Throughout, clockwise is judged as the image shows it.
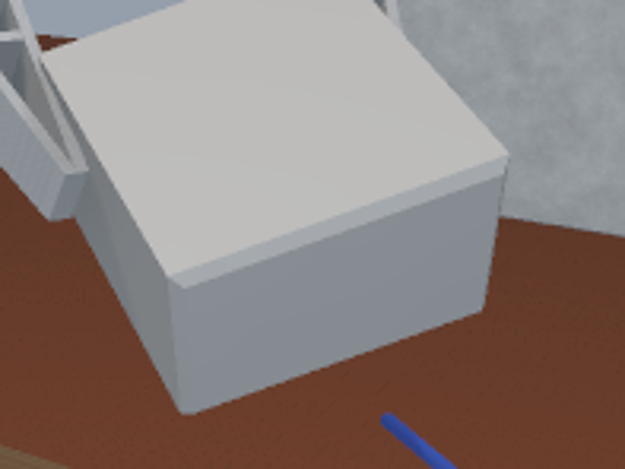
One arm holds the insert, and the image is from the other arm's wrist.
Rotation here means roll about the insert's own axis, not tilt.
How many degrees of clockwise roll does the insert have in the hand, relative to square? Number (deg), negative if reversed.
-18

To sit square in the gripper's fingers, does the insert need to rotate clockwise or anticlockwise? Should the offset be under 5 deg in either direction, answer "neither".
Clockwise
